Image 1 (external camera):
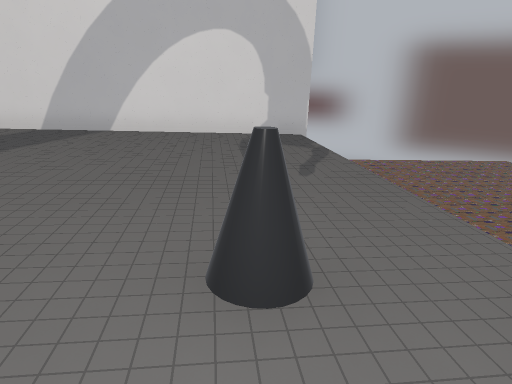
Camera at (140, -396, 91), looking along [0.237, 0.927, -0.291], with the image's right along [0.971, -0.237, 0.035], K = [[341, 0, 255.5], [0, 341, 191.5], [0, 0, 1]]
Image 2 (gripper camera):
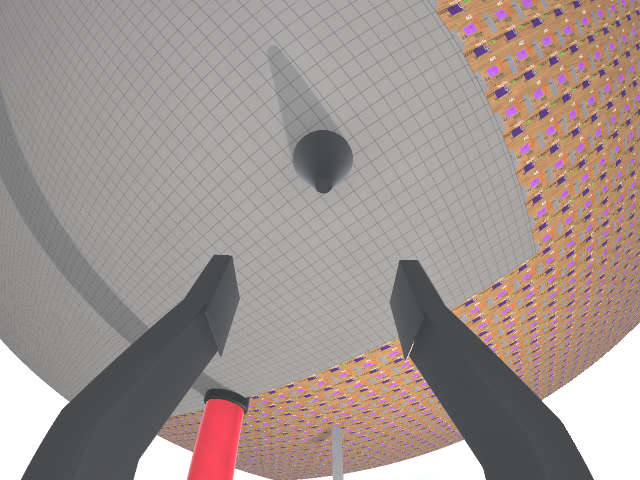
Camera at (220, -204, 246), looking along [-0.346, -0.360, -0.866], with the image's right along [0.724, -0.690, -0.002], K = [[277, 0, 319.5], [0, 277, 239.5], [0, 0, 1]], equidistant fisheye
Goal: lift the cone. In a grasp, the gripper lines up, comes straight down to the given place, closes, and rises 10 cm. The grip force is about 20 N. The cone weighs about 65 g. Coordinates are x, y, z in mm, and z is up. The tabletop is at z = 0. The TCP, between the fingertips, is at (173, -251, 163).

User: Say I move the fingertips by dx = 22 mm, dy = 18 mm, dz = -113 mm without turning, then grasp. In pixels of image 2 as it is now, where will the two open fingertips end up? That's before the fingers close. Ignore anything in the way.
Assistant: (279, 148) and (366, 150)

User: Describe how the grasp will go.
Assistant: It slips out as the fingers close.
